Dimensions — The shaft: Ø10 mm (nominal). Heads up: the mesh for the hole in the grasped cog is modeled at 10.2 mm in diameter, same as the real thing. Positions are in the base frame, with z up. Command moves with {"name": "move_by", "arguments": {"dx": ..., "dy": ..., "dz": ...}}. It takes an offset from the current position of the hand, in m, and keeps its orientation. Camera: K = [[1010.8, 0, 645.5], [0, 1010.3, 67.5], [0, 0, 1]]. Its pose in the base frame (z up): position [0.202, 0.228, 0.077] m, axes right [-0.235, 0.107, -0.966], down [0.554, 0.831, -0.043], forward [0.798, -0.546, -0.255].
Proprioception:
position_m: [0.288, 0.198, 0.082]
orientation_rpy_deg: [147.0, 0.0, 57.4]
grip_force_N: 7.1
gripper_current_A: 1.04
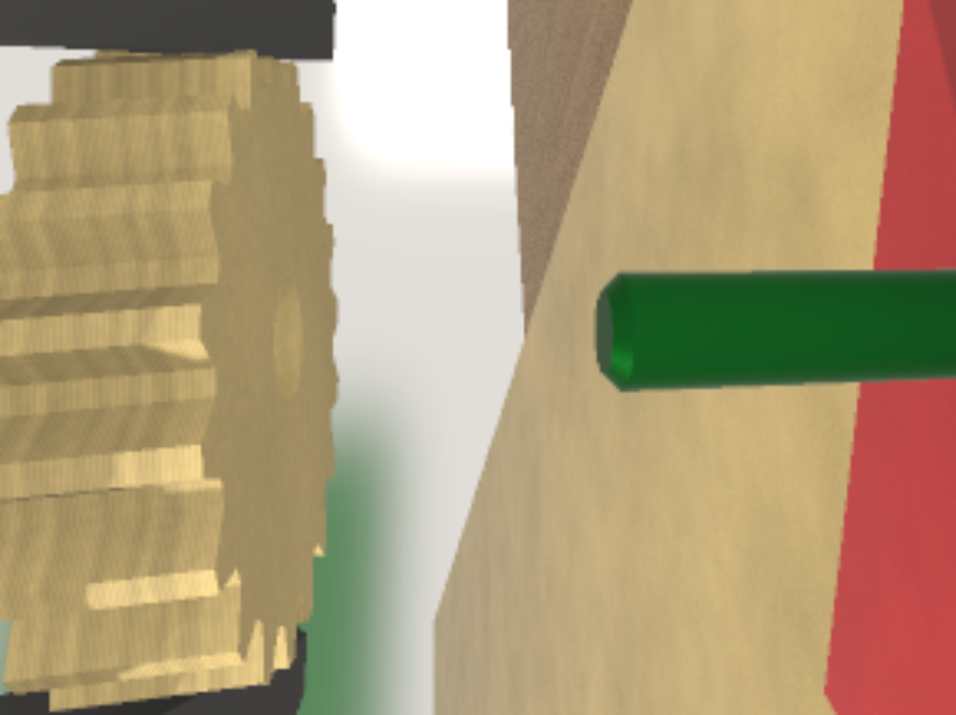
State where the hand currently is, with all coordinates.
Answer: [0.288, 0.198, 0.082]
